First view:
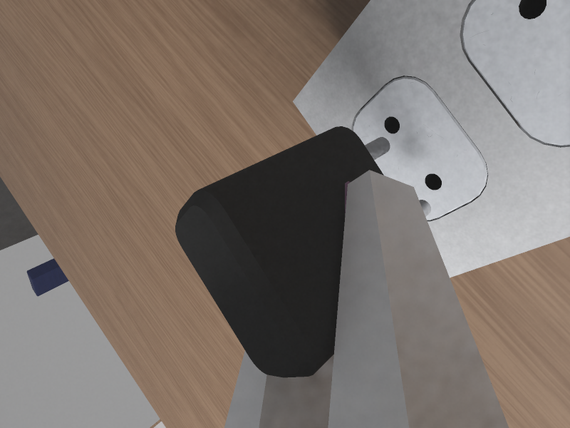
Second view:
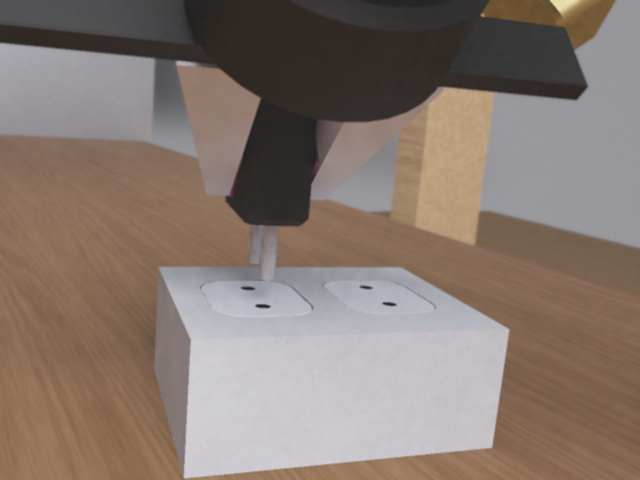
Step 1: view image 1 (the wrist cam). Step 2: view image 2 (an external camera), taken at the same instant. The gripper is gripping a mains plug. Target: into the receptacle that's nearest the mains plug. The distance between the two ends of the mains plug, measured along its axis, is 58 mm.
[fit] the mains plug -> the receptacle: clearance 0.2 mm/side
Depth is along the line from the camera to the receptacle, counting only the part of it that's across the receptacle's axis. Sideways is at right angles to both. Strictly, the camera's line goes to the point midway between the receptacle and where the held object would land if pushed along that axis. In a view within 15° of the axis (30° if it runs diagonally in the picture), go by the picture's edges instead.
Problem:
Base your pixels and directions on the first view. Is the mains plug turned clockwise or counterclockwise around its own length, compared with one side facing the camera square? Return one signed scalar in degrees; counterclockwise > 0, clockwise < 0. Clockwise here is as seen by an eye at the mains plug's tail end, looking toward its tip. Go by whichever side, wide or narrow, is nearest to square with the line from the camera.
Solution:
-4

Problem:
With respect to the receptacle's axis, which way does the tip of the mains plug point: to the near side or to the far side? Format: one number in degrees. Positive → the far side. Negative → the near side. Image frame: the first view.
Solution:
0

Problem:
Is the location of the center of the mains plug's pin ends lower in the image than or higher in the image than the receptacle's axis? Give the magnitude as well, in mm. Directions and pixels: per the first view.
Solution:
lower, 3.6 mm

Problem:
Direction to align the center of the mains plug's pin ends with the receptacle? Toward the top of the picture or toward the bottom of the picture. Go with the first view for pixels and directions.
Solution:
up

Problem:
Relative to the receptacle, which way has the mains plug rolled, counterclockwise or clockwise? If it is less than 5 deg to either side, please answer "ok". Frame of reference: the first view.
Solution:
ok

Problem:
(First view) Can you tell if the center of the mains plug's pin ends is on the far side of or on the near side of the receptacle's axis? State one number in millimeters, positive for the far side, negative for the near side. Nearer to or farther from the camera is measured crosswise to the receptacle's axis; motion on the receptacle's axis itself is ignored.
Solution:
-0.2

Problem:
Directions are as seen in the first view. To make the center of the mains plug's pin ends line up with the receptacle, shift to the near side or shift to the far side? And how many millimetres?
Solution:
far side, 0.2 mm

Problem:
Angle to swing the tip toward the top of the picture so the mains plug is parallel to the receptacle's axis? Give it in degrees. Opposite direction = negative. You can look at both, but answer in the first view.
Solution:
0
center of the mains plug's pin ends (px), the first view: [403, 175]
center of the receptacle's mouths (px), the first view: [412, 153]
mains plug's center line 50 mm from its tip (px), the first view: [263, 272]
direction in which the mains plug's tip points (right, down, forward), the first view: [0.69, -0.41, 0.60]
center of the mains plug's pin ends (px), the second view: [260, 271]
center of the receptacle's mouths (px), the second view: [255, 296]
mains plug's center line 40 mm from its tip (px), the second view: [270, 136]
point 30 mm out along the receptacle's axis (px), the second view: [261, 199]
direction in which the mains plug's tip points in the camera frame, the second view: [-0.09, 0.98, 0.20]
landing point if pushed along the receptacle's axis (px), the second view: [258, 300]
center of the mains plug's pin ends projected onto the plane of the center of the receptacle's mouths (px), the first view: [420, 163]

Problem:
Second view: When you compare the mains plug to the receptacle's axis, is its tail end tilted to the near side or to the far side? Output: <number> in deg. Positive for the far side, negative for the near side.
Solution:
0
